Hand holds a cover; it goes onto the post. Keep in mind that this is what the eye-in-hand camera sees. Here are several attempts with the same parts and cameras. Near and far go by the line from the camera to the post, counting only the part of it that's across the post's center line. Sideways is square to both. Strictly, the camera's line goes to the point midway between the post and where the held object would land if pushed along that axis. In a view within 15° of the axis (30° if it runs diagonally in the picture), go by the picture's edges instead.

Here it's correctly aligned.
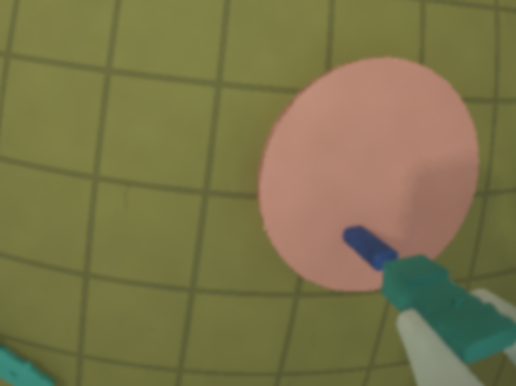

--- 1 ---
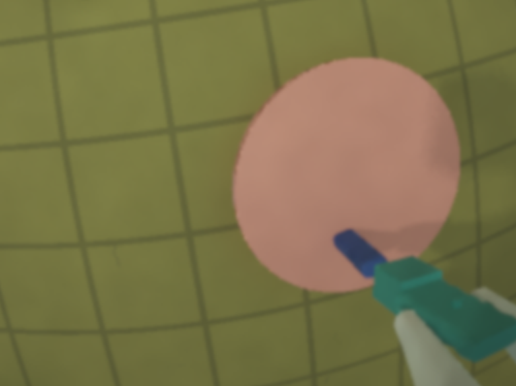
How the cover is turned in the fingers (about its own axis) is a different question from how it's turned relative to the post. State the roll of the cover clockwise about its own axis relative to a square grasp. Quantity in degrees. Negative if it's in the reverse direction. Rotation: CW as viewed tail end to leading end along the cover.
0

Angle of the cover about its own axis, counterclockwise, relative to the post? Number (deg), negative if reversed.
-16
